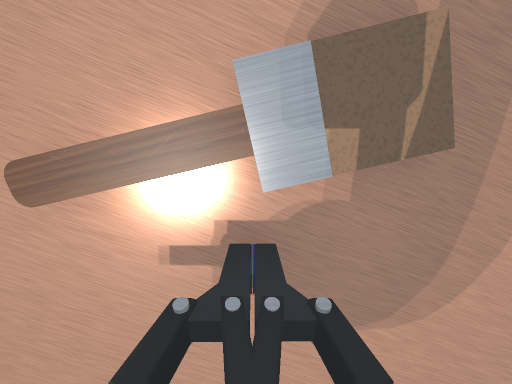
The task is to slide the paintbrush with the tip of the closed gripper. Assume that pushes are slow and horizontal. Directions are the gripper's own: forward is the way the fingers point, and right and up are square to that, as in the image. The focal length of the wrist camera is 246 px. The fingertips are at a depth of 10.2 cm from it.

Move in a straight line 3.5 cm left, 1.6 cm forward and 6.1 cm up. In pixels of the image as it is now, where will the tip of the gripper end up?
(155, 90)

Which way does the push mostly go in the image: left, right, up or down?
up

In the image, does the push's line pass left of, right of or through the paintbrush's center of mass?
Left of it

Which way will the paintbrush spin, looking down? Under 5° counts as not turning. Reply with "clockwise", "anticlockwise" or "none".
clockwise

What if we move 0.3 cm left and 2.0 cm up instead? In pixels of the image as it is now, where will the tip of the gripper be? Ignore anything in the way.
(245, 213)
